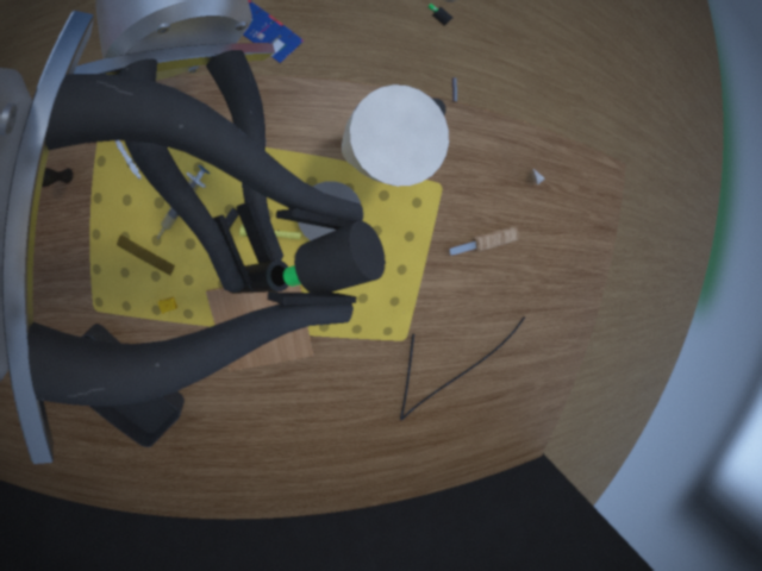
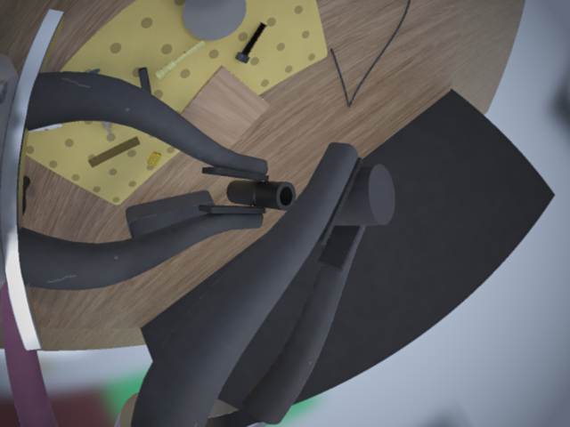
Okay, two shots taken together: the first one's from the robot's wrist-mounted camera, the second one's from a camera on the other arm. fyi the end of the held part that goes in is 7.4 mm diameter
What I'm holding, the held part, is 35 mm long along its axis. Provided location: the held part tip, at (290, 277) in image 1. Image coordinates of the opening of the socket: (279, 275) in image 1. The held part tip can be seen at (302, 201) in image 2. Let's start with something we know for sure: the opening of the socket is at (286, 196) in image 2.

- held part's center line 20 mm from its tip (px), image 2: (344, 197)
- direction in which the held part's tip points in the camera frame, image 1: [-0.84, 0.22, 0.50]
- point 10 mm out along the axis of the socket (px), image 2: (305, 198)
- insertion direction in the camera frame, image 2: [-0.74, -0.12, 0.66]
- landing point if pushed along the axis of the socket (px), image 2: (286, 199)
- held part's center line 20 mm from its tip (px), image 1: (331, 262)
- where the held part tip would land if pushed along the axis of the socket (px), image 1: (276, 278)
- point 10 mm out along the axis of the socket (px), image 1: (295, 274)
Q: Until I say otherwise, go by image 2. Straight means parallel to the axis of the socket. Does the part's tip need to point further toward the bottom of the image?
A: No
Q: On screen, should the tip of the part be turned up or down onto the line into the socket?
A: up
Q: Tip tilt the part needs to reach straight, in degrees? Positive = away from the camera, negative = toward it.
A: -7°
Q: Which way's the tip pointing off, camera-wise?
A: Away from the camera.
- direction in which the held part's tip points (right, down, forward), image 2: [-0.66, 0.03, 0.75]
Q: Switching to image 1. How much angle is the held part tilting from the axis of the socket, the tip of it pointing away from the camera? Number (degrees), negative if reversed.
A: -5
